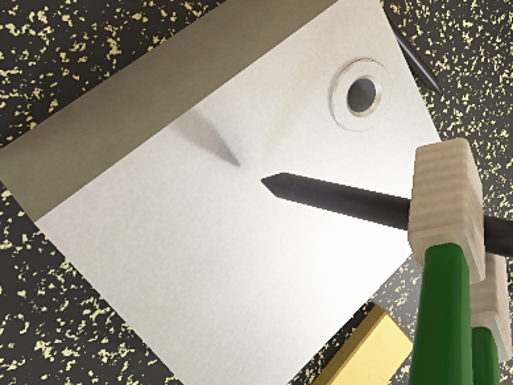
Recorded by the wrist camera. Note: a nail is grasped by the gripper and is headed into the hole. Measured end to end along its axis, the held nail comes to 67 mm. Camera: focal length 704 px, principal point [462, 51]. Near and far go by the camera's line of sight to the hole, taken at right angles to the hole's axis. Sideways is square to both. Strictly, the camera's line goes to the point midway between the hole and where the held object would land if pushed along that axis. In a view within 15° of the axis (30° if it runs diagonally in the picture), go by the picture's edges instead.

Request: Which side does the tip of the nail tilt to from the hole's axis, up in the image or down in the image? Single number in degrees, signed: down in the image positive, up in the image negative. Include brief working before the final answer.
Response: Tip at [262, 180]
50 mm back along its center line: [464, 228]
If it were straight, that would be at [452, 298]
The difference has a component of 69.2 px up in the image
At about 7.9 px/mm, that's 69.2 / 7.9 = 8.8 mm
Its back end leans asin(8.8 / 50) = 10° that way, so its tip points down in the image
Final answer: +10

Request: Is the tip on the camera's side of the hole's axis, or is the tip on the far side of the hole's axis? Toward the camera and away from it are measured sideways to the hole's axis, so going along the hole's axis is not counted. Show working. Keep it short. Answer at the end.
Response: Tip at [262, 180], hole at [364, 96]
Gap along the axis ≈ 1.8 mm
Pushed straight in, it lands at [257, 177]
Its miss has a component of 58.3 px towards the camera
Scale that way ≈ 4.2 px/mm
Offset = 58.3 / 4.2 = 13.9 mm
Final answer: Camera's side
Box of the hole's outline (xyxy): [349, 79, 378, 113]
